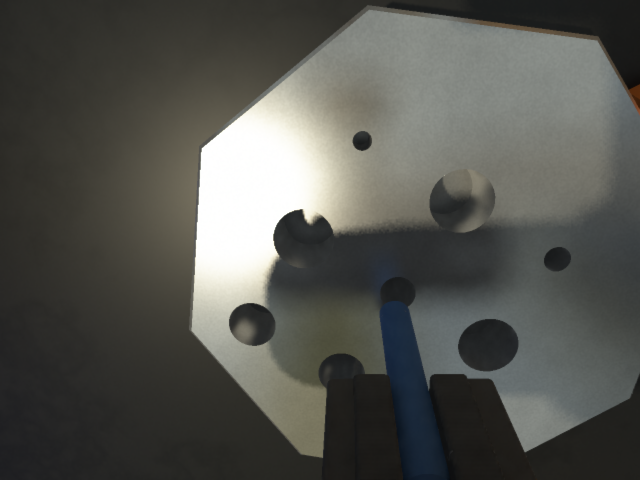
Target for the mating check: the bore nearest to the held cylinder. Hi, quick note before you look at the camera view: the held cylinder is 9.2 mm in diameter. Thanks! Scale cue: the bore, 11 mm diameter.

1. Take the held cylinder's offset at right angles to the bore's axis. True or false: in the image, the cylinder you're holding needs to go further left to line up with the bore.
False
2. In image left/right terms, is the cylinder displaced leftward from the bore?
Yes
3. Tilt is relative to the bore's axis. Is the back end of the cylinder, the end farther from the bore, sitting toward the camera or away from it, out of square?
Away from it
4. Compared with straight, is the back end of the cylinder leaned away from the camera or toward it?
Away from the camera
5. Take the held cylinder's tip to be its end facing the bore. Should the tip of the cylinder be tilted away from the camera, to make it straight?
Yes
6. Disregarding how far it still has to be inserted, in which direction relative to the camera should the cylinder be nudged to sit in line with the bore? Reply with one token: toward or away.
toward
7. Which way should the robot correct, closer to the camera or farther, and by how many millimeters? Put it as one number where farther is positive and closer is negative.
-4.8 mm
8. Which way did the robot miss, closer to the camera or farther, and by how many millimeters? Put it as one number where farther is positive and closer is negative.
+4.8 mm
